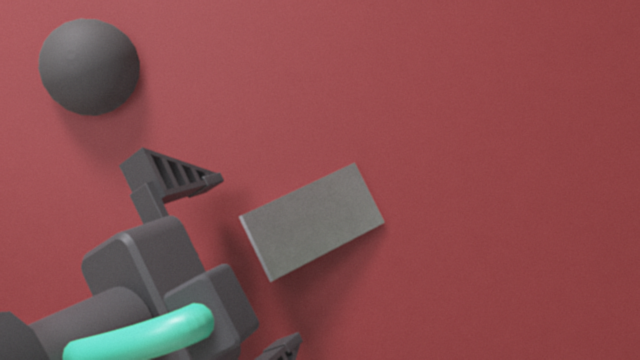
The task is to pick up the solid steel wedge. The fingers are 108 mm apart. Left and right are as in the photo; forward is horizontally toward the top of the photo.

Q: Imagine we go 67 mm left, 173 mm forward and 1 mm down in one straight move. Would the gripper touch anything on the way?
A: Yes
